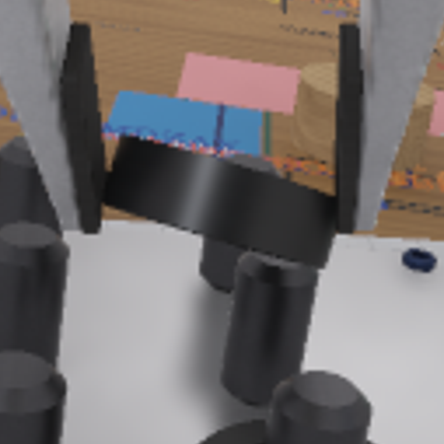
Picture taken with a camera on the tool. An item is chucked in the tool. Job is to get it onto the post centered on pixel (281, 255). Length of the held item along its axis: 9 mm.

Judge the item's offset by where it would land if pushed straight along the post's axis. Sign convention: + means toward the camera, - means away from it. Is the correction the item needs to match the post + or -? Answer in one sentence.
The correction is -.
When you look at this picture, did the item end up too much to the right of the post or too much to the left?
left
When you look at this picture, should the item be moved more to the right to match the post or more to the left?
right
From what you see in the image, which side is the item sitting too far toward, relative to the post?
The left
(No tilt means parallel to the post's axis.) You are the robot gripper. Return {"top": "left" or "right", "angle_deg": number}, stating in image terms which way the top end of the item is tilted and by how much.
{"top": "right", "angle_deg": 7}
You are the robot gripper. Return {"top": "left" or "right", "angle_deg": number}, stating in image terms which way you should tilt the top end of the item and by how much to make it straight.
{"top": "left", "angle_deg": 7}
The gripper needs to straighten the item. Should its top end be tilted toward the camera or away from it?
toward
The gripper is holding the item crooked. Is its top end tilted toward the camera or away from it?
away
